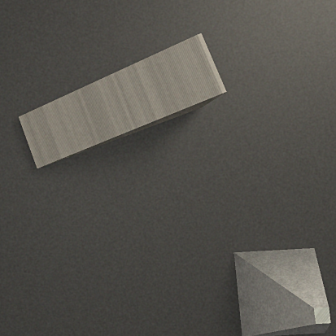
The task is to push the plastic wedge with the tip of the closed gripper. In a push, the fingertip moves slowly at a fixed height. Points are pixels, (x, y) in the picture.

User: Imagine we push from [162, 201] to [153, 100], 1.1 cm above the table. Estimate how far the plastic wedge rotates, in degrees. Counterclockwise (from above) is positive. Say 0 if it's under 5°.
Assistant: 21

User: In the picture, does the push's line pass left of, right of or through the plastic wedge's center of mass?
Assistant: Right of it

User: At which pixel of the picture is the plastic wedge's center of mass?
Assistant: [136, 99]

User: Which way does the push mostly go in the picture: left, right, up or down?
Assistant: up
